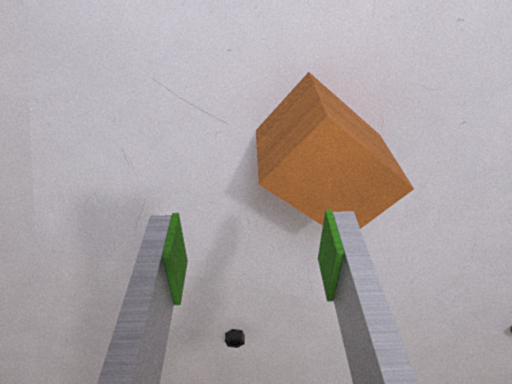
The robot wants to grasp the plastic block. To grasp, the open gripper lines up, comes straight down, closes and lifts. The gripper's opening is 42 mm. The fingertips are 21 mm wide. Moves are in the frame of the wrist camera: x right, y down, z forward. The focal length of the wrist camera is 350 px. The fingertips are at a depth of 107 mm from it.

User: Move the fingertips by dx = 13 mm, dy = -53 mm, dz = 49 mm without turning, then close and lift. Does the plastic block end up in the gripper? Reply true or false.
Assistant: false

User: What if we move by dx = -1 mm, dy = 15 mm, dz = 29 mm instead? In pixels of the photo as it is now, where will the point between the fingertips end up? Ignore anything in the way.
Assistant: (250, 265)

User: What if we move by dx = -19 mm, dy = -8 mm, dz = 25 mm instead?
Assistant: (202, 206)
